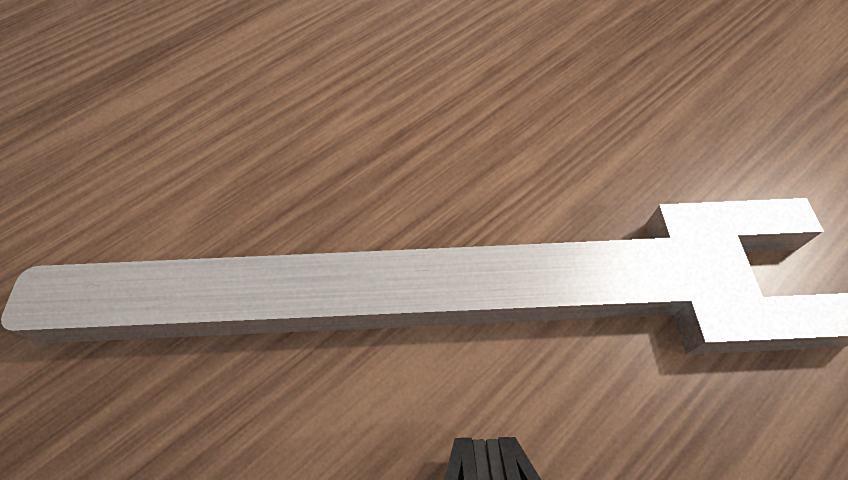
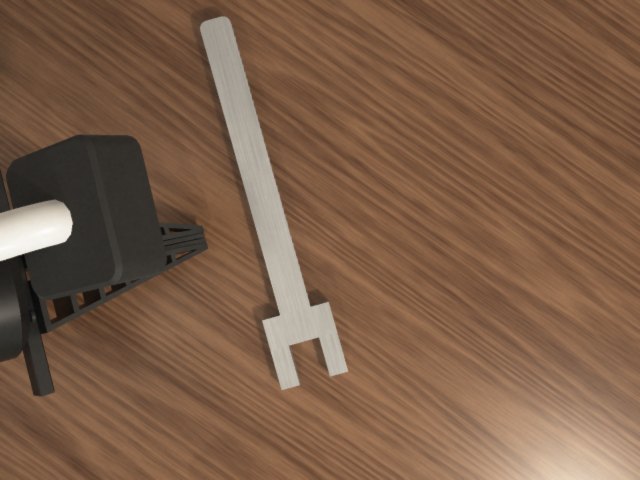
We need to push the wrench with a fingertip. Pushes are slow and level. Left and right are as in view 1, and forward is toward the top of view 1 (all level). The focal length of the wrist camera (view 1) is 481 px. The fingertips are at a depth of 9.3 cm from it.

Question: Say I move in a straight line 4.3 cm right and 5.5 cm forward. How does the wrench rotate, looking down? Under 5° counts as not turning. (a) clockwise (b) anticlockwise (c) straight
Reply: b

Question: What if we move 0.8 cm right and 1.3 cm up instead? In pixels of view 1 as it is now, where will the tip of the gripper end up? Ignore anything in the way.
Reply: [536, 440]

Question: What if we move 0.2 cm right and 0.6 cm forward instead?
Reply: [490, 416]

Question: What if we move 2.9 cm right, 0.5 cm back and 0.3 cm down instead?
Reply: [636, 478]
